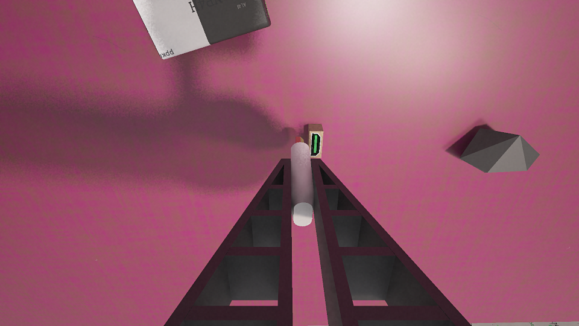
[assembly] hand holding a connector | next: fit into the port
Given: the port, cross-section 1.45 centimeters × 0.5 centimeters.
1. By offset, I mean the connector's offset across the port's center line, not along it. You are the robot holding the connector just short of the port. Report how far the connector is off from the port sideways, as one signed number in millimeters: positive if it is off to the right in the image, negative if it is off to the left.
-9.4 mm
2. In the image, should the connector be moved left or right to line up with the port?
Right
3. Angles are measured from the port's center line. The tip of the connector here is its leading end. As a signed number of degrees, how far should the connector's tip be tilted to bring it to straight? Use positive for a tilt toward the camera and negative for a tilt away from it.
-8°
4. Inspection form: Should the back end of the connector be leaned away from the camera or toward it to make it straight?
The back end should be leaned 8° toward the camera.
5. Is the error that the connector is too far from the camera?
No
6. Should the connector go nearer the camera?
No
